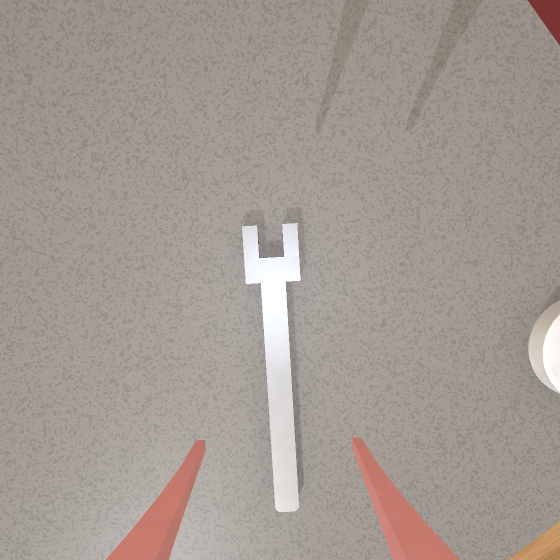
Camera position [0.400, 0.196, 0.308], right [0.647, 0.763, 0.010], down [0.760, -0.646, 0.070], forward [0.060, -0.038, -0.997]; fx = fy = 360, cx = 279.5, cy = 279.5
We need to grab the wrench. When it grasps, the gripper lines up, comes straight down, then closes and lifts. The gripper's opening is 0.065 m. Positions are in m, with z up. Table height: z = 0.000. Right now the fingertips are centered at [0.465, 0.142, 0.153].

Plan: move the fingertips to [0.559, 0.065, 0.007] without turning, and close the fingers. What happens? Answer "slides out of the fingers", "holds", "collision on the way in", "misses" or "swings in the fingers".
swings in the fingers

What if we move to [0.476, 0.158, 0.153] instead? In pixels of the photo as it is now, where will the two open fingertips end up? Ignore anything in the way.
[249, 440] and [395, 437]

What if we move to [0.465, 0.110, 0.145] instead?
[156, 479] and [295, 476]
